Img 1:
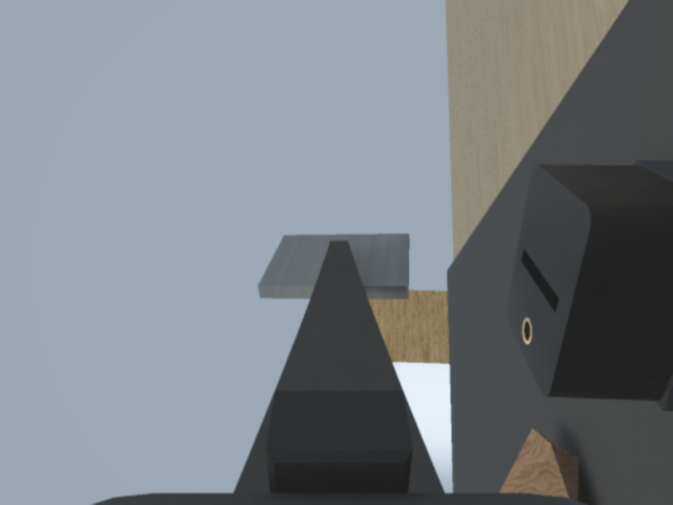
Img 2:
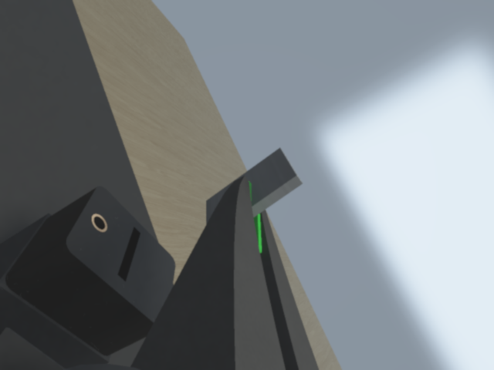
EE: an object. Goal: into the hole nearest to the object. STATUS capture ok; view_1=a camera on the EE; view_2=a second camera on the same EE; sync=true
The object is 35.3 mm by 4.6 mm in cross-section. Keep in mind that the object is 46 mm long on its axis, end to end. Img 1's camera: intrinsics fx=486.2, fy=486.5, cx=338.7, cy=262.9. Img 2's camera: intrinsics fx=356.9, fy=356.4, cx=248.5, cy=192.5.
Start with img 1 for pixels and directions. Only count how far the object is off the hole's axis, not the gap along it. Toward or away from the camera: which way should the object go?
Away from the camera

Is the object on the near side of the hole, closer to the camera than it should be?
Yes

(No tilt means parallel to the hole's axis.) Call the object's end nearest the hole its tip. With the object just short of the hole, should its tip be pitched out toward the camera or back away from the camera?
Back away from the camera

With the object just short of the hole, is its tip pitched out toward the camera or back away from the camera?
Out toward the camera

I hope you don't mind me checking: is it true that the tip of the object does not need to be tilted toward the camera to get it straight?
Yes

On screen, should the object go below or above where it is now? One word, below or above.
below

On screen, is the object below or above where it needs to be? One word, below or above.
above

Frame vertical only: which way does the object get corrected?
Toward the bottom
